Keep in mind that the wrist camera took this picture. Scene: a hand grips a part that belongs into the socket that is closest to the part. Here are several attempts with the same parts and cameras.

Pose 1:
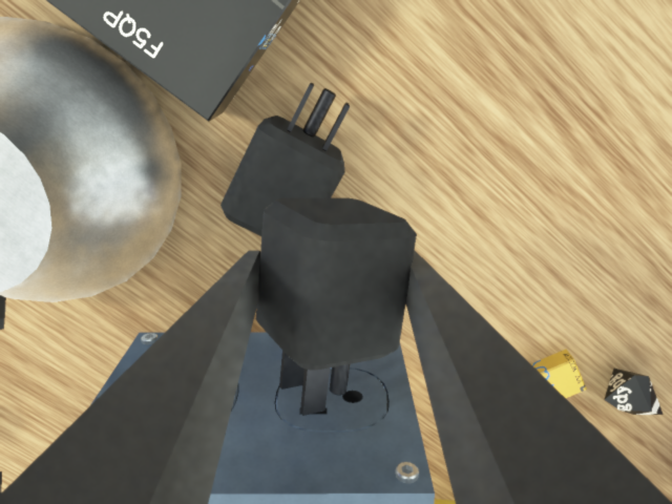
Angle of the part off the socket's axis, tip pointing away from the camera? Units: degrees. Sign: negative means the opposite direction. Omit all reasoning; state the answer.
-4.3
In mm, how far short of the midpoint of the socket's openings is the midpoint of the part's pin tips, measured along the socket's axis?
6.6 mm

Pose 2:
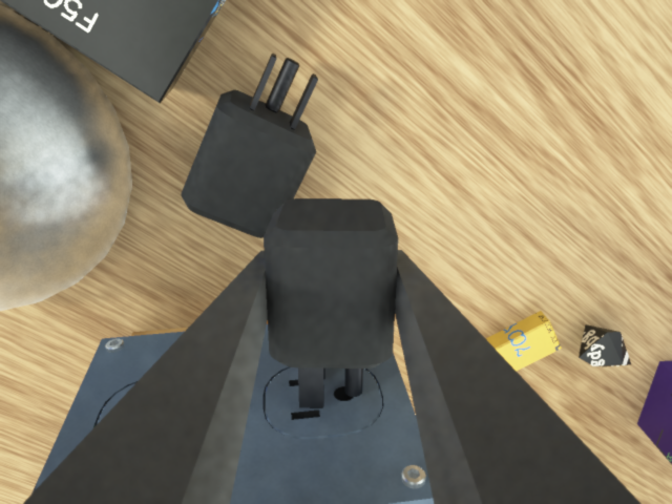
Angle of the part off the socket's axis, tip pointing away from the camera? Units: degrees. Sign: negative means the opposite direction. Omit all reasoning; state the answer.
-5.5
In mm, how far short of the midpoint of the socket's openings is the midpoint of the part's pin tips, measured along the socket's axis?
0.8 mm

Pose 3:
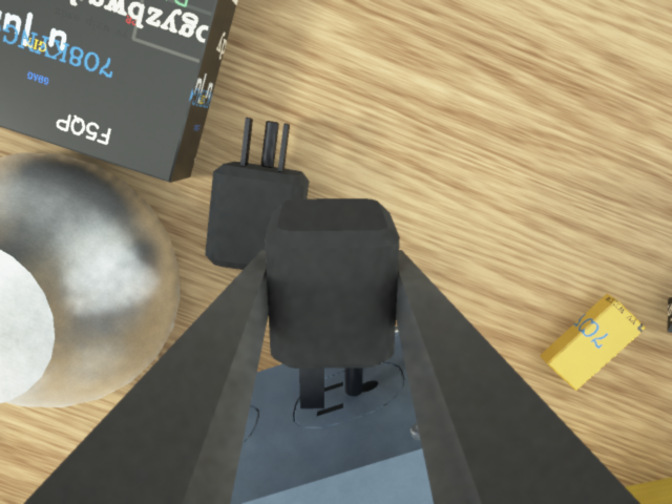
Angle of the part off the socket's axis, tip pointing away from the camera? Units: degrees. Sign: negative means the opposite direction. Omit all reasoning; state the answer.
12.9
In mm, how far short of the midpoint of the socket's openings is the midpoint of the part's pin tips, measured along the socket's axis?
2.8 mm

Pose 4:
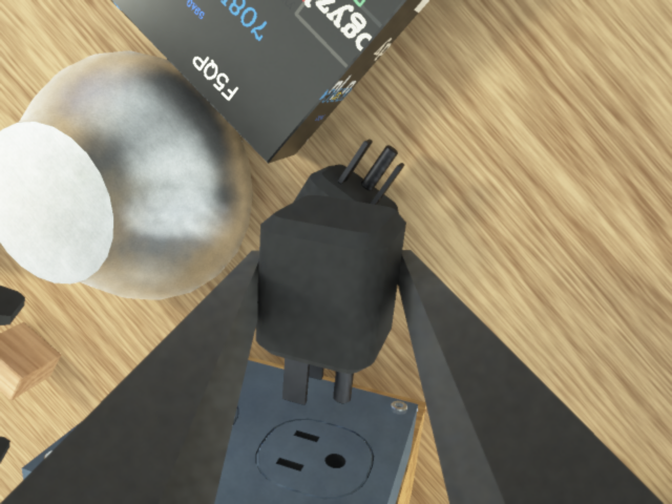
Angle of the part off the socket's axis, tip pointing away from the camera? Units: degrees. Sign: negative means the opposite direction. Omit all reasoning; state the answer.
0.1
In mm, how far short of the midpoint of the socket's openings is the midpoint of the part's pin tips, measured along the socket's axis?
20.2 mm

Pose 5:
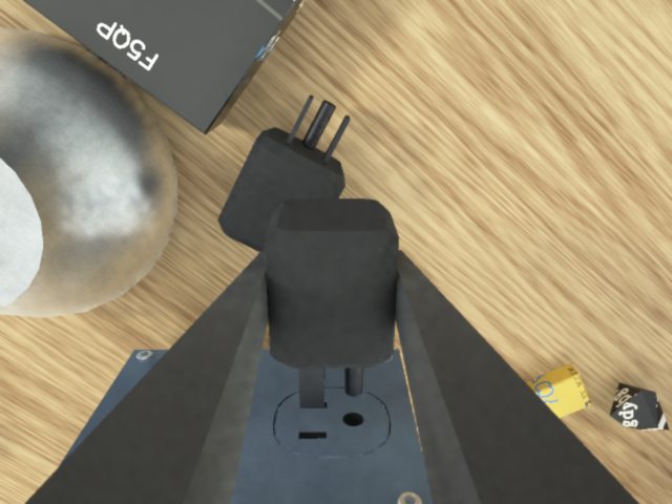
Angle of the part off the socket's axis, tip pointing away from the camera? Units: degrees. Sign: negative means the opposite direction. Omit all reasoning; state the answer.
0.0
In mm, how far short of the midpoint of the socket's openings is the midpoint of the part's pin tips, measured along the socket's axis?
8.9 mm

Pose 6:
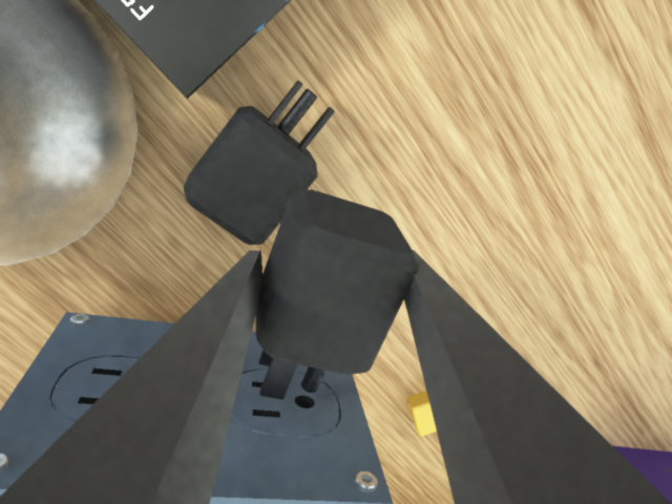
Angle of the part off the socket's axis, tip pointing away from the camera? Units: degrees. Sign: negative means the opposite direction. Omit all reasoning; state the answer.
3.3
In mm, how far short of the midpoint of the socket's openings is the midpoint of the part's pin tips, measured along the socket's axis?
6.7 mm

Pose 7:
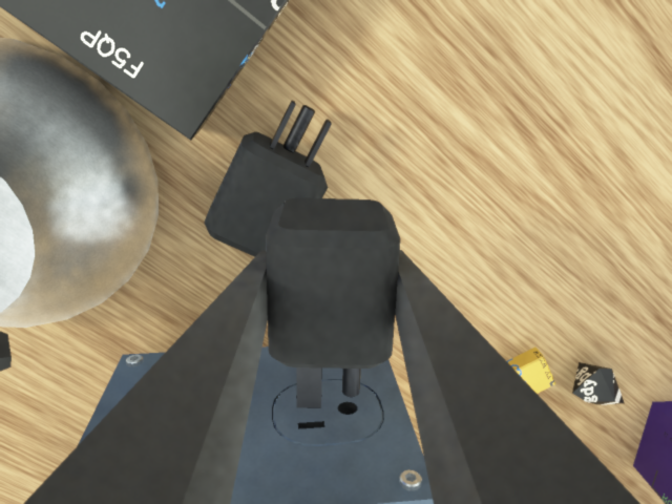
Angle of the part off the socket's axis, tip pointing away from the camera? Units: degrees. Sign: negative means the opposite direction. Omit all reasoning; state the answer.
-0.1
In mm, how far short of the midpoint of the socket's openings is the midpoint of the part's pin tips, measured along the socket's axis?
11.1 mm
